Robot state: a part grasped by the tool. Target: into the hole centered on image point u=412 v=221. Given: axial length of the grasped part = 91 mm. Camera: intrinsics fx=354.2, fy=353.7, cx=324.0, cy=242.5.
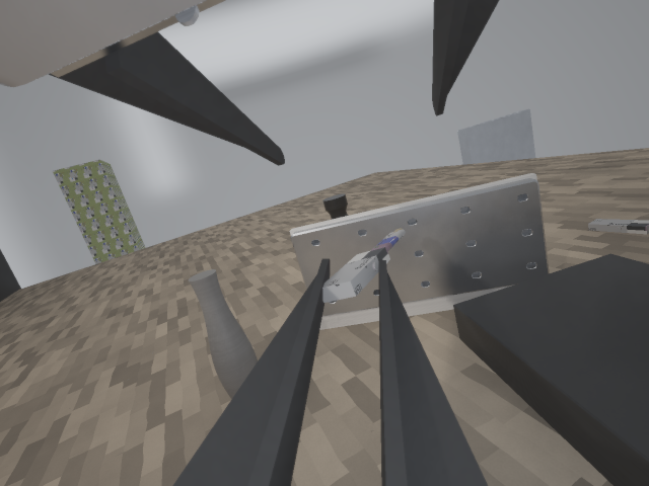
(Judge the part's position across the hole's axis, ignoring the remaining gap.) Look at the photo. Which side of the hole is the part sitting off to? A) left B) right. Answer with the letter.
A
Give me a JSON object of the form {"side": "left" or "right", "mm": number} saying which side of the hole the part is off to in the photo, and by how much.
{"side": "left", "mm": 8.9}
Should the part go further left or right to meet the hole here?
right
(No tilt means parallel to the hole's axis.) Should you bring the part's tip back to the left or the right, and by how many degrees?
The left, 17°
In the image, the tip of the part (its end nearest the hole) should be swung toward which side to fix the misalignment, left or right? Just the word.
left
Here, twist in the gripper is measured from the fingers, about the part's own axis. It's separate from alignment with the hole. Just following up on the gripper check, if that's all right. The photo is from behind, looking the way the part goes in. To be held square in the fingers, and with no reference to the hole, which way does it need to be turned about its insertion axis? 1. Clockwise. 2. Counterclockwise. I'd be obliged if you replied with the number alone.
1
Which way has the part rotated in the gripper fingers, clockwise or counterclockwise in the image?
Counterclockwise
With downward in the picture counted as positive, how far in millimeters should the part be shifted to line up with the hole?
+1.3 mm
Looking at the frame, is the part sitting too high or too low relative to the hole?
Too high
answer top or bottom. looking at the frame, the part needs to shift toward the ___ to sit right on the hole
bottom
